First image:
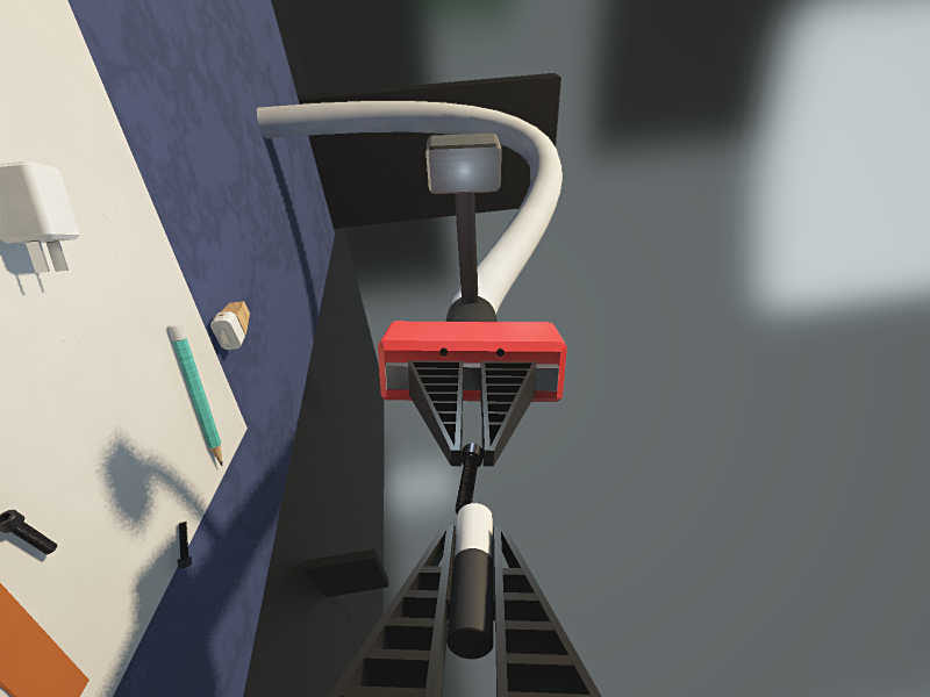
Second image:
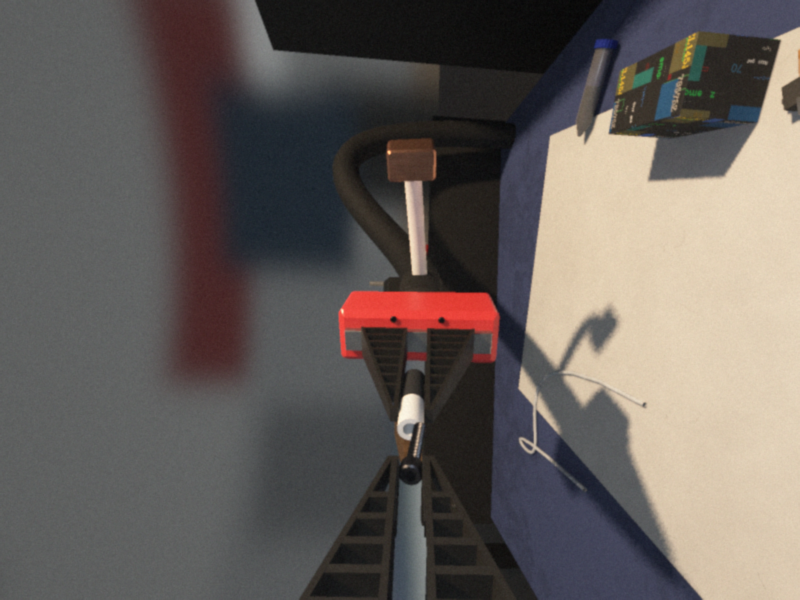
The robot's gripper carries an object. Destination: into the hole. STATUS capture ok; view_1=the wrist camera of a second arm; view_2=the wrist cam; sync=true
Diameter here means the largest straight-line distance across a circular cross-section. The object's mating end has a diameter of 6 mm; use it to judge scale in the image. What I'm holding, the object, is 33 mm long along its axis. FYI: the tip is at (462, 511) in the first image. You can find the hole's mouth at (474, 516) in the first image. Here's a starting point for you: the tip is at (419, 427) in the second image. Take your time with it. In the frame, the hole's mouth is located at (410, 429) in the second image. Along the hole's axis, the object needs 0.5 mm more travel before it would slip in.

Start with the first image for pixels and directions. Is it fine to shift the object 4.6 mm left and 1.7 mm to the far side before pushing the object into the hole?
Not yet. That move goes the wrong way. Tilt the object's tail end 5° left and 6° to the far side, pivoting on its tip. Move the object 4.6 mm right and 1.7 mm to the far side. Then slide it straight in.
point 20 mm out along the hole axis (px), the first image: (476, 480)
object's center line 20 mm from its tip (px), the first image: (469, 472)
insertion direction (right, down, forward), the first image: [-0.05, 0.38, -0.92]
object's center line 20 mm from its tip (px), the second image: (414, 454)
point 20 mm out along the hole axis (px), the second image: (407, 460)
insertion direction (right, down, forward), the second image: [0.08, -0.34, 0.94]
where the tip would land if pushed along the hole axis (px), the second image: (419, 426)
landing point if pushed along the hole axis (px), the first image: (462, 512)
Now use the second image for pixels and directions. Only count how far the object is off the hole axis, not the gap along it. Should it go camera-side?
No.
